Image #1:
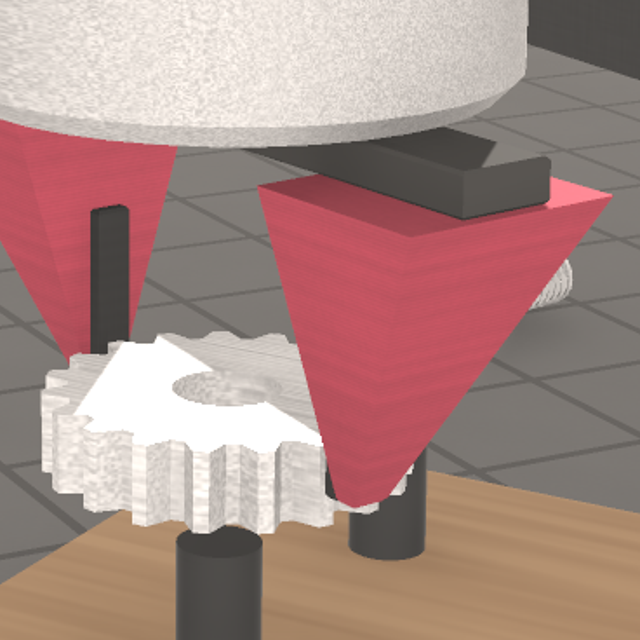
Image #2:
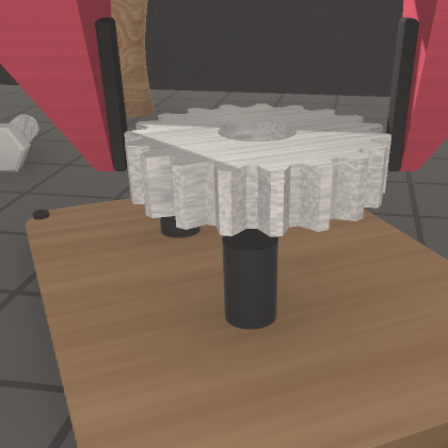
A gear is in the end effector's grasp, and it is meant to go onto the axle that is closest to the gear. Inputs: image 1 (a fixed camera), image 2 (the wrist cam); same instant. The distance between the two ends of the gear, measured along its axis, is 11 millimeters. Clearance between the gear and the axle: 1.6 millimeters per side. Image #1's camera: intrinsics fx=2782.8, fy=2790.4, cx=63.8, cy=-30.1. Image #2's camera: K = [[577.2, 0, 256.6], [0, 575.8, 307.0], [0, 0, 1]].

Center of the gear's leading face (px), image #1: (226, 464)
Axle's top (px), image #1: (219, 541)
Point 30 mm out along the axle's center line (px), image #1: (220, 334)
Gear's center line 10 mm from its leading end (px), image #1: (226, 395)
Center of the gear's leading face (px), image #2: (257, 186)
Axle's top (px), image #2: (250, 238)
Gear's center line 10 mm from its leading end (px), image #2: (257, 136)
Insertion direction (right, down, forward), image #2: [0.00, 0.86, 0.51]
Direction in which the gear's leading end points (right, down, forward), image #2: [0.00, 0.86, 0.51]
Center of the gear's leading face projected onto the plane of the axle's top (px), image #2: (257, 238)
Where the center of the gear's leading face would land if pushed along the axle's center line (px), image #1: (225, 544)
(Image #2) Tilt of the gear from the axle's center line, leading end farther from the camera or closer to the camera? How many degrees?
0 degrees
